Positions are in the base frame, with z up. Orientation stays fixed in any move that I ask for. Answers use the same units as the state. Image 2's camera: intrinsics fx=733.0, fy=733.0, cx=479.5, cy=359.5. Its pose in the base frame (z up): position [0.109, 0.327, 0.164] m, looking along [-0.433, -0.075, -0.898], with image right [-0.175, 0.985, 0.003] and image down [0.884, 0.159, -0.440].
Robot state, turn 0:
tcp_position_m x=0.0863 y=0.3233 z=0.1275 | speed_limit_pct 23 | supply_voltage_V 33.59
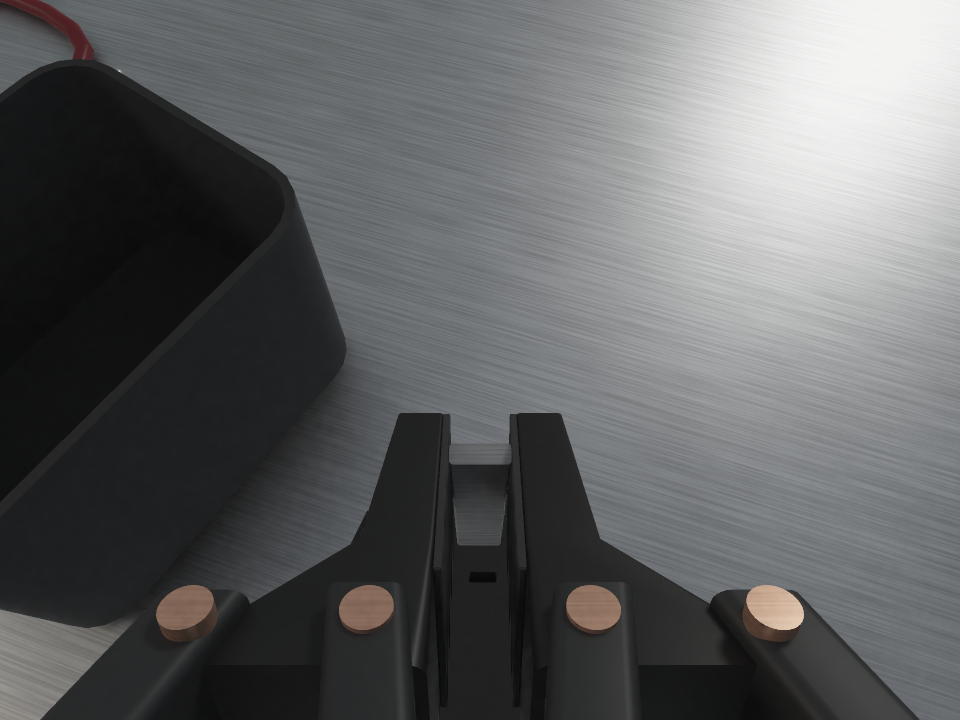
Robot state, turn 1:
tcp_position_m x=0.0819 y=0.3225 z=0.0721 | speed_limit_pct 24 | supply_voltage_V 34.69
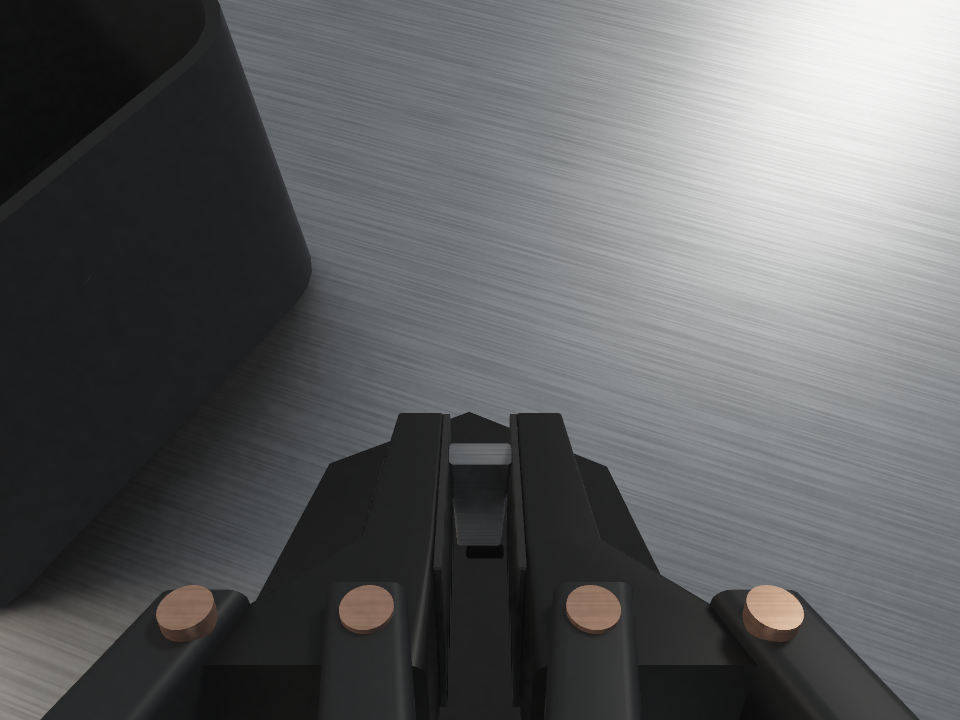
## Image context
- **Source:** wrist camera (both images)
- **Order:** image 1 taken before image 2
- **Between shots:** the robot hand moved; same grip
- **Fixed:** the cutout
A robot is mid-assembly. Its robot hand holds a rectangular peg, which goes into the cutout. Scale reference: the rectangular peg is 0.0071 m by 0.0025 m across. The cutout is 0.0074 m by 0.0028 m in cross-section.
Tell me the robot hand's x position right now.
0.0819 m

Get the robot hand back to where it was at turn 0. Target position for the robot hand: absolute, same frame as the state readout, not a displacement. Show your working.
Now at x=0.0819 y=0.3225 z=0.0721
Move by x=0.0044 y=0.0008 z=0.0554
x: 0.0819 + 0.0044 = 0.0863
y: 0.3225 + 0.0008 = 0.3233
z: 0.0721 + 0.0554 = 0.1275
Final answer: x=0.0863 y=0.3233 z=0.1275

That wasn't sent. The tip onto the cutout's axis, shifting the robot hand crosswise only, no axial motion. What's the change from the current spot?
x=-0.0026 y=0.0008 z=0.0000

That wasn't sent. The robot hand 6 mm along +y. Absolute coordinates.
x=0.0819 y=0.3285 z=0.0721
